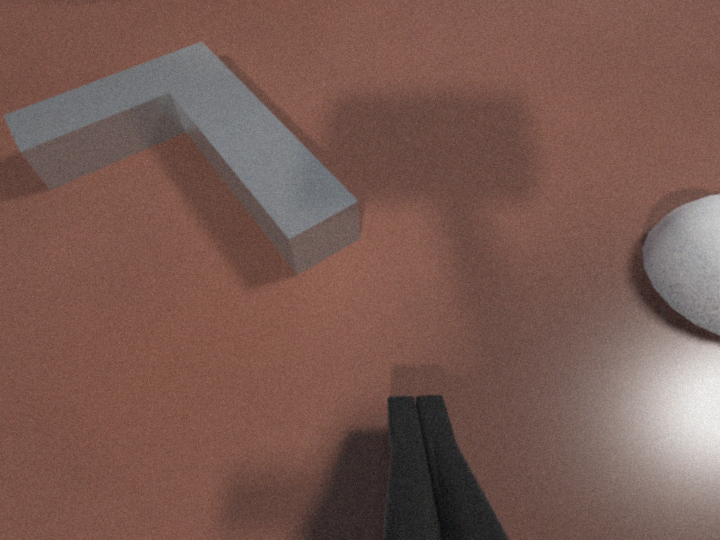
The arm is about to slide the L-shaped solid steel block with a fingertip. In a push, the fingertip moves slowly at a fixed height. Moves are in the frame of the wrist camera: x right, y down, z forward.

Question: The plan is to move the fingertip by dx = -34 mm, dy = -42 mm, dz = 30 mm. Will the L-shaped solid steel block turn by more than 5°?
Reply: No

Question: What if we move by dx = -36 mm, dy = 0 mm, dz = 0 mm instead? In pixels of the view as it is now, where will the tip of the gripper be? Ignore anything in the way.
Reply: [248, 412]
